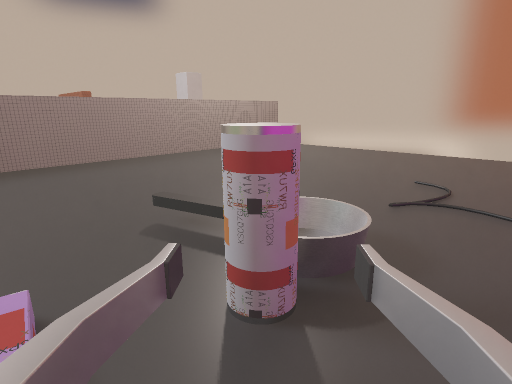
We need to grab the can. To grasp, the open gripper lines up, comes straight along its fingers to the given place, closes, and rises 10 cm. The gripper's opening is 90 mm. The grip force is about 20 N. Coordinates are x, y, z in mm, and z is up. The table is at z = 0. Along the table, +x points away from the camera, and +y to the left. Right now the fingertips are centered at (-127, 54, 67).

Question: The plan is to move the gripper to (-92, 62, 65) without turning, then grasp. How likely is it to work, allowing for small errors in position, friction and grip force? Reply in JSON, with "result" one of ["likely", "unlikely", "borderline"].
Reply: {"result": "unlikely"}

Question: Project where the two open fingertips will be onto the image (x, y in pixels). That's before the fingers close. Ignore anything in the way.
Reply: (181, 236) and (323, 237)

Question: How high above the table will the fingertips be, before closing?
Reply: 65 mm

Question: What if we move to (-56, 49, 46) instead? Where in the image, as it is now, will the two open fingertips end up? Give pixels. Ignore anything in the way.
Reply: (211, 242) and (330, 243)

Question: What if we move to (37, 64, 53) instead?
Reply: (208, 200) and (295, 200)

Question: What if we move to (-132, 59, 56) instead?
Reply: (171, 284) and (346, 286)

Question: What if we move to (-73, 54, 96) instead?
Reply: (197, 183) and (333, 183)
